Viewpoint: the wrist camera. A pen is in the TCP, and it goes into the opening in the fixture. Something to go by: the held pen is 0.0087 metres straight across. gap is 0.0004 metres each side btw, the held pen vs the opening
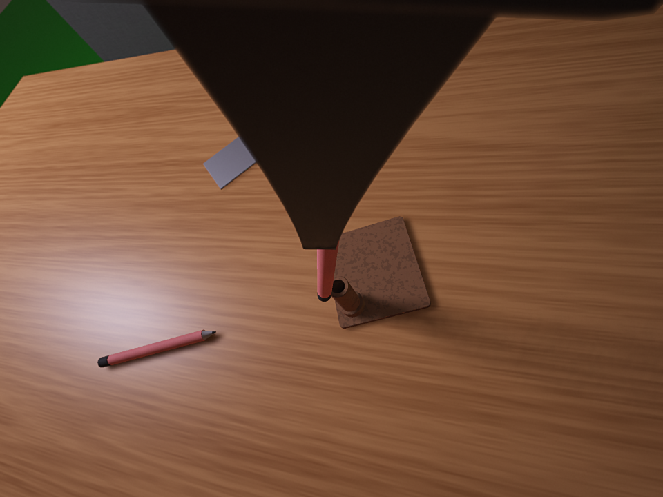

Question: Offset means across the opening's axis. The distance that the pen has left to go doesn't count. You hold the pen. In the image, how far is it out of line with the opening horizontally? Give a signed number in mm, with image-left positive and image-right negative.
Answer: +8.1 mm
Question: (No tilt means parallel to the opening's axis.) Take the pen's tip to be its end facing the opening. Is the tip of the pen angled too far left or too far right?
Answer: Too far left
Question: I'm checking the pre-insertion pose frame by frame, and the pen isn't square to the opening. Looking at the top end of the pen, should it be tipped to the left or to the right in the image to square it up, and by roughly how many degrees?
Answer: To the left, about 18°
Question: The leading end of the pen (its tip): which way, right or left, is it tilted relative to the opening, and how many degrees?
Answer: Left, 18°
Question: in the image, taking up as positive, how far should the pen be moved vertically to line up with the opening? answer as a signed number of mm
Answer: +5.9 mm
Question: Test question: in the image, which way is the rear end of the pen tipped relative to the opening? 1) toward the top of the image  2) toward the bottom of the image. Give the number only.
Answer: 2
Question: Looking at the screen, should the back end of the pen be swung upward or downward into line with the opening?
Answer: upward
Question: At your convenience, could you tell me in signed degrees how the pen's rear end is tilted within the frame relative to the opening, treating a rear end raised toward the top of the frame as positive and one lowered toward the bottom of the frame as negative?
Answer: -4°
